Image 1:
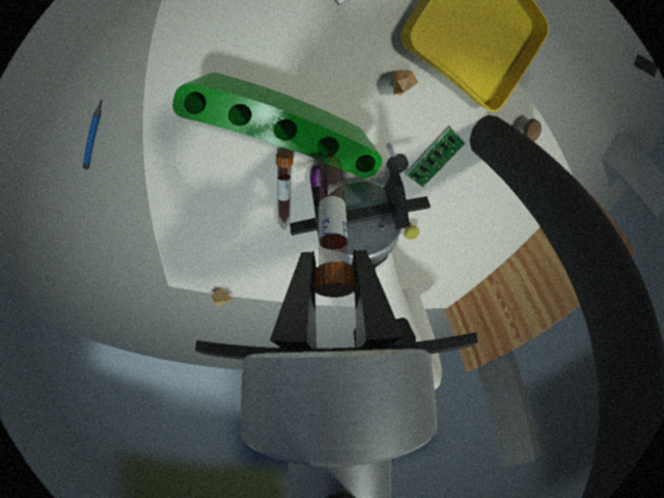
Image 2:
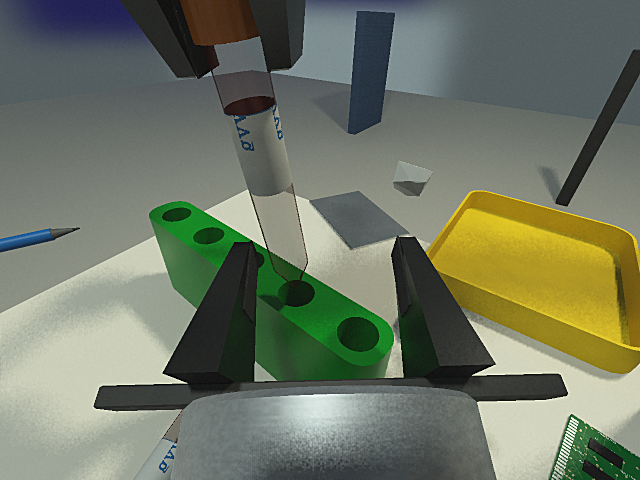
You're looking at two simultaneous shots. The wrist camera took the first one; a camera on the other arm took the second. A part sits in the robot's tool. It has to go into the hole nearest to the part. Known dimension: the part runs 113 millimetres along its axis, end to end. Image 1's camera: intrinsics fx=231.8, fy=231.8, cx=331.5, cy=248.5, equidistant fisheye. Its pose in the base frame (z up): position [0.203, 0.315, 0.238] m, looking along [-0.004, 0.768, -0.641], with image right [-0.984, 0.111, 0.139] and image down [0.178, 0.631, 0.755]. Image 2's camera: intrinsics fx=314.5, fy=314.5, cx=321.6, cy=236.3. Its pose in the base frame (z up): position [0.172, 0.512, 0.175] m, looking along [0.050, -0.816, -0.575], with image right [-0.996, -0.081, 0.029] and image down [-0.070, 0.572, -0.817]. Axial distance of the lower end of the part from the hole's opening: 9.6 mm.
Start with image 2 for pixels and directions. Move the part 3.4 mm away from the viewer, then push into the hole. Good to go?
Not yet. Swing the part's rear end 9 degrees to the right and 6 degrees away from the viewer, pivoting on its tip. Then make that move, and push it straight in.
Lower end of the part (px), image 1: [330, 155]
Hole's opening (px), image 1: [328, 146]
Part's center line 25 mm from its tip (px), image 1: [331, 174]
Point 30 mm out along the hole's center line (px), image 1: [333, 163]
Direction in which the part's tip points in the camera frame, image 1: [-0.02, -0.84, 0.54]
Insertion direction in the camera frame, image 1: [-0.14, -0.75, 0.64]
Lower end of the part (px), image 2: [295, 283]
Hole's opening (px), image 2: [296, 292]
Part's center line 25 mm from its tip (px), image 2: [286, 245]
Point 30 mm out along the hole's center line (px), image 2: [295, 245]
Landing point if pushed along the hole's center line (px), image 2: [296, 297]
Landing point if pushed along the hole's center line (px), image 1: [329, 150]
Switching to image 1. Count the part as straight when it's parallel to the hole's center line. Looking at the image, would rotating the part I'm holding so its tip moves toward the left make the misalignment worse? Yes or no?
No
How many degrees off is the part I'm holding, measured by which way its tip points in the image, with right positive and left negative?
8°
